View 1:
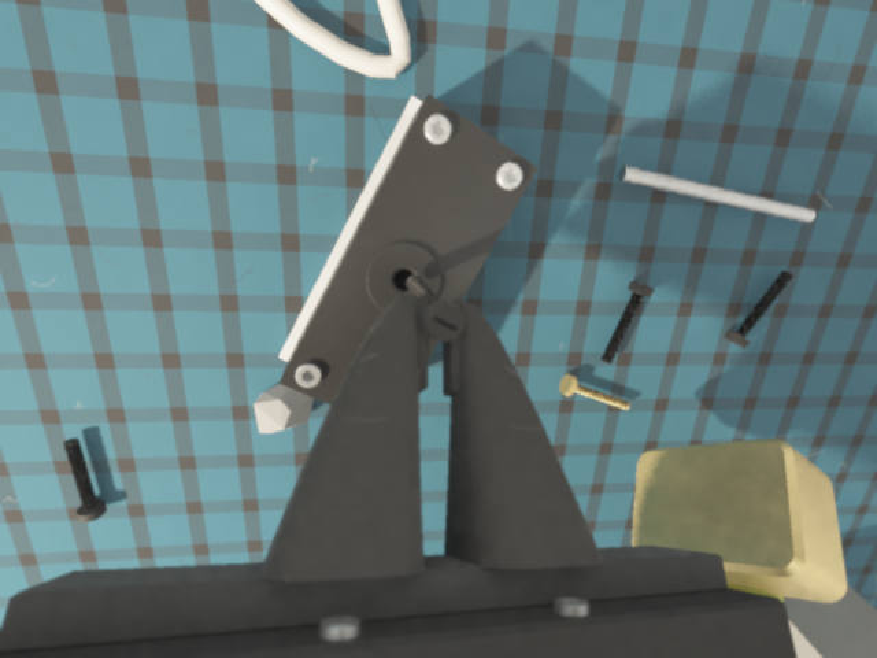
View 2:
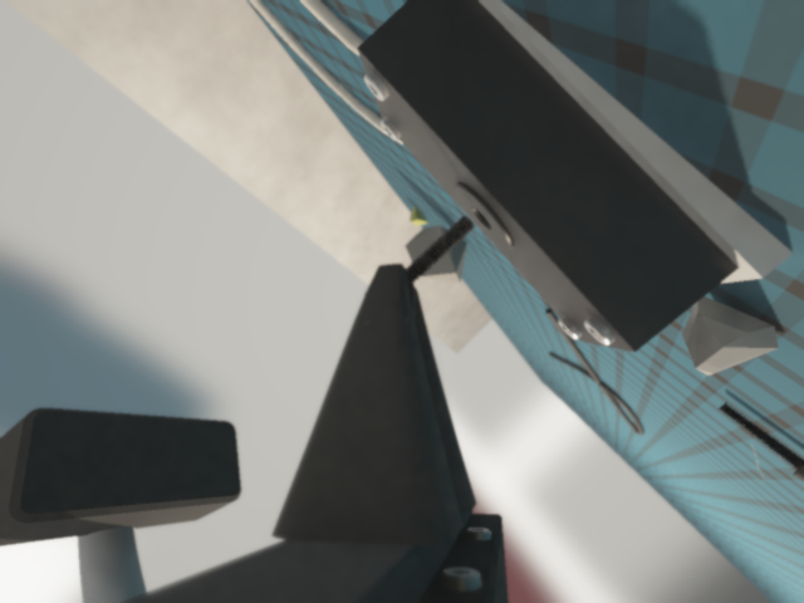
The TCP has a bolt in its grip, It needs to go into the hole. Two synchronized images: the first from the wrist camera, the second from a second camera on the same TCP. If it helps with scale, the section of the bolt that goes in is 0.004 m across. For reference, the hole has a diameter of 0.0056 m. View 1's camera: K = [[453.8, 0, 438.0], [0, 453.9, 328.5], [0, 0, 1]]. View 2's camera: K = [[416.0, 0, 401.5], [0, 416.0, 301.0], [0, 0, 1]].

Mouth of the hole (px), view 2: (481, 218)
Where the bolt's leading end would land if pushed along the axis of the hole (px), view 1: (412, 280)
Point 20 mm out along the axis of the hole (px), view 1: (414, 298)
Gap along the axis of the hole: 3 mm
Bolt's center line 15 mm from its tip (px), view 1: (428, 302)
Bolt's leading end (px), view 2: (468, 221)

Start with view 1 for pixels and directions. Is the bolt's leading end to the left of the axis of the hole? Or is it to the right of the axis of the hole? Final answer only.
Right

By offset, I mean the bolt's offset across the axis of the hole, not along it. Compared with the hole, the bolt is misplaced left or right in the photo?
Right
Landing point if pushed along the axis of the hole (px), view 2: (478, 213)

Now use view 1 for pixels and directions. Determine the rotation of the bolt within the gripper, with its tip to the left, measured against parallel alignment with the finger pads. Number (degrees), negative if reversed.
0
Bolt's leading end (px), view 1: (414, 282)
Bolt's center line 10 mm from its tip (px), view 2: (435, 252)
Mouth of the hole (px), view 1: (404, 280)
